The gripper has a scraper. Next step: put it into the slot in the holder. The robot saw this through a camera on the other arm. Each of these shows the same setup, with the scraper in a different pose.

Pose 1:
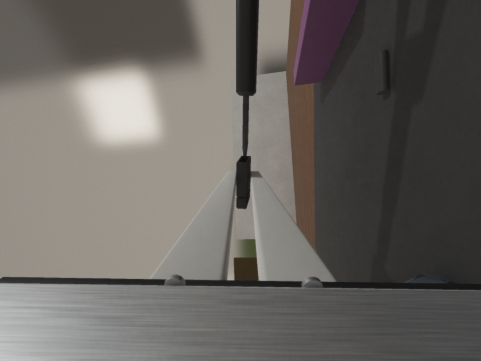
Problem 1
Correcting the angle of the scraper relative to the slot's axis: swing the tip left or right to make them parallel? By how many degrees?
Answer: 0 degrees
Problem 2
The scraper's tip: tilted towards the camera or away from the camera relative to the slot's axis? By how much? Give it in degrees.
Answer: 0 degrees
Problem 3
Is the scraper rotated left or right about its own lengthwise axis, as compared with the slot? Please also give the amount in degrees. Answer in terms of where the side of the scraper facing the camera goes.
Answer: 0 degrees
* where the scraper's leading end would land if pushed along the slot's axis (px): (245, 159)

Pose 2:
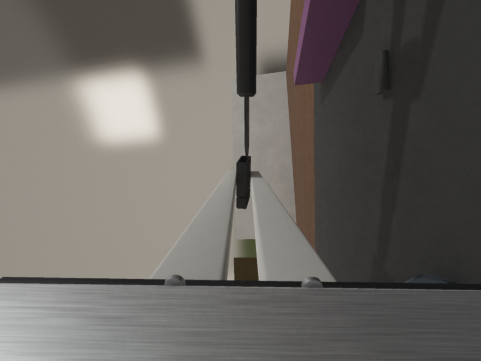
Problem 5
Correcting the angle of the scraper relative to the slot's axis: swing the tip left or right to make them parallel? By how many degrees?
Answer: left, 1 degree
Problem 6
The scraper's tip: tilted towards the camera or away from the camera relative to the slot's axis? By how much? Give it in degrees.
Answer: towards, 1 degree
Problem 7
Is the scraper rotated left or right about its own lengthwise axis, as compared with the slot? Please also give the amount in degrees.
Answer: right, 3 degrees
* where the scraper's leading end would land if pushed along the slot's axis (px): (247, 159)

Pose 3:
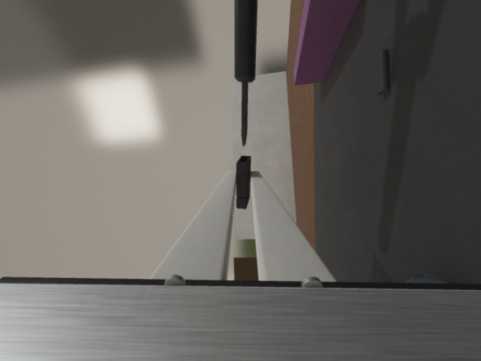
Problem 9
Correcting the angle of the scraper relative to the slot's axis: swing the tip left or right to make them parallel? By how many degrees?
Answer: 0 degrees
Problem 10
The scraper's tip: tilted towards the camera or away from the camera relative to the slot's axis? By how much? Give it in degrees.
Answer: 0 degrees
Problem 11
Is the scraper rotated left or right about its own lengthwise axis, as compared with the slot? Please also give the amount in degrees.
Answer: 0 degrees
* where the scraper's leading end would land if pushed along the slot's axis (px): (244, 159)
